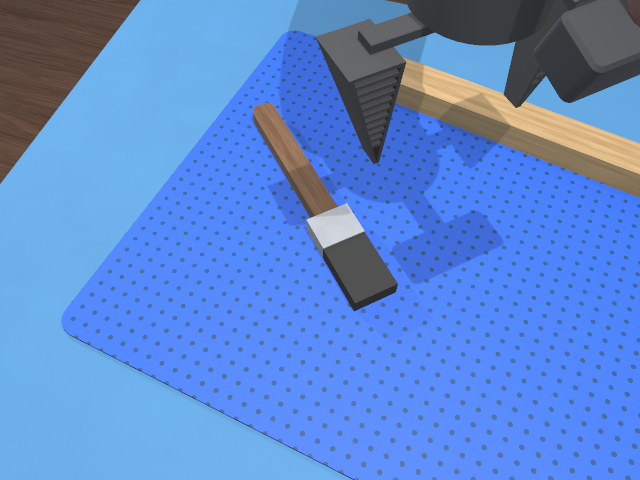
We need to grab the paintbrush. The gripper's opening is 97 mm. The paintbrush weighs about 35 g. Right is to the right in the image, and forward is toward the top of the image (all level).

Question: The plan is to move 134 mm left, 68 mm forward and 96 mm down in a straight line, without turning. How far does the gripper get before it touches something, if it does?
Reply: About 162 mm
